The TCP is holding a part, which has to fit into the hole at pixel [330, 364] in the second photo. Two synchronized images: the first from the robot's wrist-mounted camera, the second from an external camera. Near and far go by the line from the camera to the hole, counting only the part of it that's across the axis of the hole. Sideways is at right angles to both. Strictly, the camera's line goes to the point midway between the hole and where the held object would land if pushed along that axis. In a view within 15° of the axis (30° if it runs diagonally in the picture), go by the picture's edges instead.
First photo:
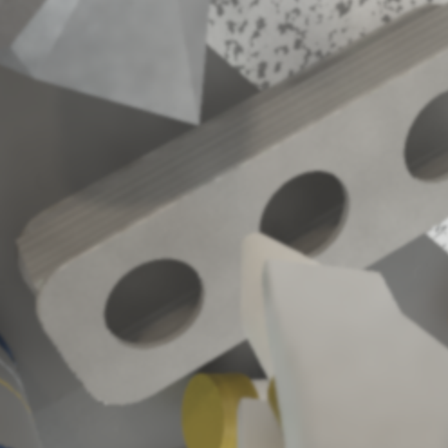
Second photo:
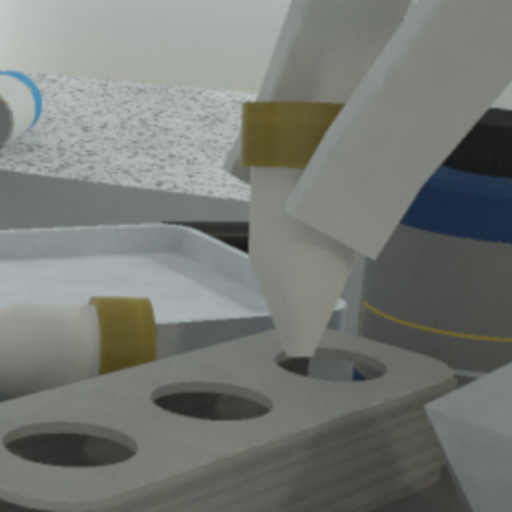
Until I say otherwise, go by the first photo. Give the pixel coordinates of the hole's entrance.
(155, 305)

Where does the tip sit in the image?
(252, 242)

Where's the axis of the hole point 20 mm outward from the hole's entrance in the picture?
(187, 355)

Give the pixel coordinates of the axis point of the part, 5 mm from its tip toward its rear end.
(261, 256)

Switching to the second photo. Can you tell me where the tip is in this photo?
(299, 355)

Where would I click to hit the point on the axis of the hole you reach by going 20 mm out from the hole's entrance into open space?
(340, 276)

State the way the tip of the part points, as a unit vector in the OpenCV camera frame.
[-0.03, 0.99, 0.11]

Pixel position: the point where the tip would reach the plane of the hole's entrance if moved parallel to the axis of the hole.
(295, 396)

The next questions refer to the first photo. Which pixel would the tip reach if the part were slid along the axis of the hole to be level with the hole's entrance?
(236, 224)

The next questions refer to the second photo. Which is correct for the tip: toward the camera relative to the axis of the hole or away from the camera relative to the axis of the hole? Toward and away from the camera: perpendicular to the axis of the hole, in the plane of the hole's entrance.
Toward

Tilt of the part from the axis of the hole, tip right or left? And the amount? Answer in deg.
4° right

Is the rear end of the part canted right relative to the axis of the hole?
No

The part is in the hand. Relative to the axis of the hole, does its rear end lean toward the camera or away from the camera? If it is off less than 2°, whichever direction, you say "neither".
Away

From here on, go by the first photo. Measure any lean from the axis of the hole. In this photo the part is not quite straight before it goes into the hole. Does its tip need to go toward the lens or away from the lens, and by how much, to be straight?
Away from the lens, 8°

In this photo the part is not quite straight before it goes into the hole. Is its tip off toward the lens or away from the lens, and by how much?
Toward the lens, 8°
